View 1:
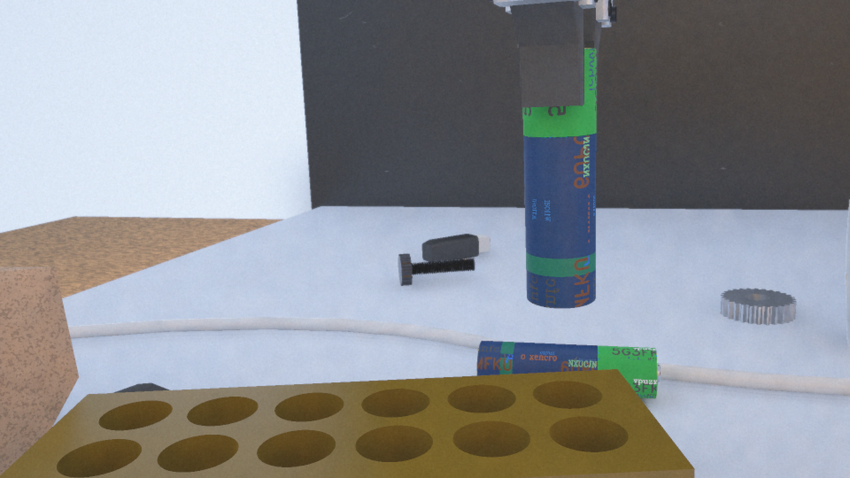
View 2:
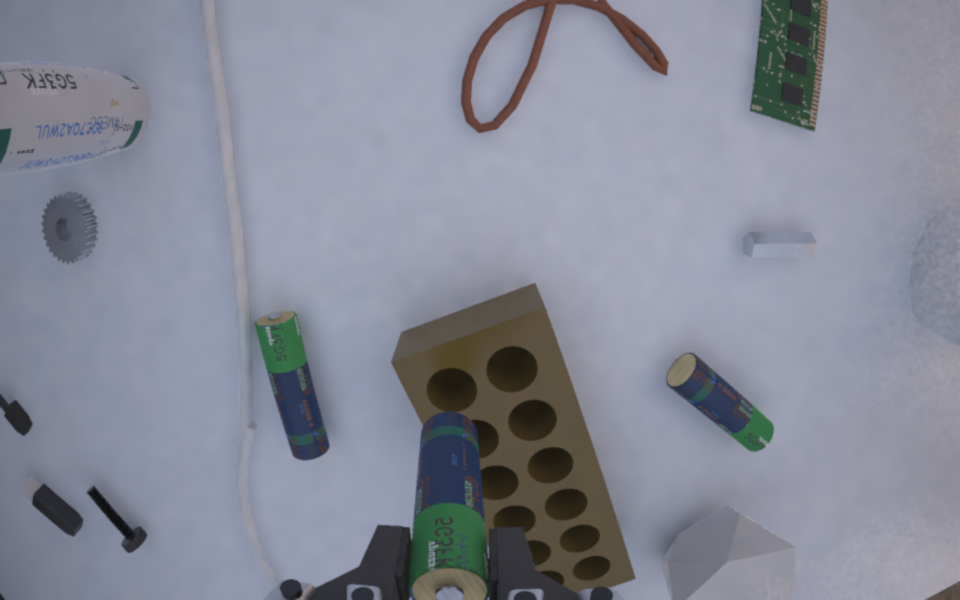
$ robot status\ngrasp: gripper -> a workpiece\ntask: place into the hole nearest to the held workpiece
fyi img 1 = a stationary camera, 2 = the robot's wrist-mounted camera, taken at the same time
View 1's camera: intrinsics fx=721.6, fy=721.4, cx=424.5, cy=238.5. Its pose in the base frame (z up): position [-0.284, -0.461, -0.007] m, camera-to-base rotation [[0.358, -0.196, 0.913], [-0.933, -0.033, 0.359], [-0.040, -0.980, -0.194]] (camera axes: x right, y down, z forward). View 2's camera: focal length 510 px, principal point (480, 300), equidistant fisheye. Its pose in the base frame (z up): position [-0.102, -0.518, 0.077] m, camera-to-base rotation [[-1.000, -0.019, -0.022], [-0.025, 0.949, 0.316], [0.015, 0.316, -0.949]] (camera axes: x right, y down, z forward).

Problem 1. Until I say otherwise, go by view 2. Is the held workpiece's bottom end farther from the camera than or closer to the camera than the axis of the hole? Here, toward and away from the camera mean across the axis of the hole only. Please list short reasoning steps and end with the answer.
View 2: tip at (449, 434), hole at (451, 390)
View 1: tip at (561, 298), hole at (567, 394)
Let g be the gap along the axis, d the offset away from view 2's camera, and s the offset to the right in view 2
s ≈ 0.2 mm
In view 2 it looks 14.5 mm out along the axis: 0.48 g + 0.88 d = 14.5
In view 1 it looks 25.2 mm out along the axis: 0.92 g + 0.09 d - 0.39 s = 25.2
Solving: g = 27.3 mm, d = 1.6 mm
Answer: farther
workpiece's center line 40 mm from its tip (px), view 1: (559, 150)
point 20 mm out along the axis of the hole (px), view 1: (567, 324)
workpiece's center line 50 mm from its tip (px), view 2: (449, 545)
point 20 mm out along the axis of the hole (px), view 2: (449, 419)
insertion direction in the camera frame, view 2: [-0.01, -0.32, 0.95]
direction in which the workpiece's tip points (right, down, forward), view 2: [-0.05, -0.32, 0.95]
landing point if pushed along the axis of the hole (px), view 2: (452, 394)
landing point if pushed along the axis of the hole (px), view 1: (561, 393)
